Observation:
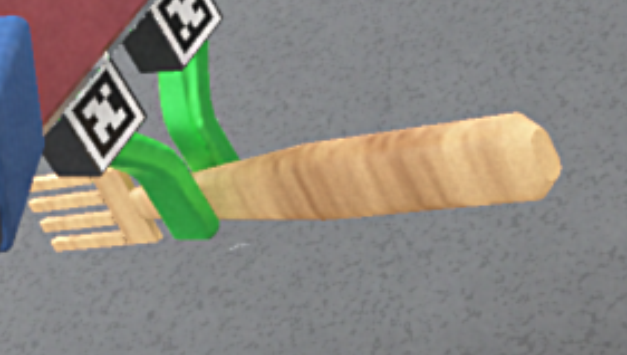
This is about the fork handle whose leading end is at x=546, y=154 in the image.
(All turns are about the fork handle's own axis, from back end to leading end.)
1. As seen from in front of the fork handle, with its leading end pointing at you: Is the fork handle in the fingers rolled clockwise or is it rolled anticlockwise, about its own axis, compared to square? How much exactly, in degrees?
11 degrees clockwise

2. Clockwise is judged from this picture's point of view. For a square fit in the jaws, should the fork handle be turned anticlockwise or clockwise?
Anticlockwise

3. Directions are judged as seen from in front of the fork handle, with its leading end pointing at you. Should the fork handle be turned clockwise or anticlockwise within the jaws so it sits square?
Anticlockwise
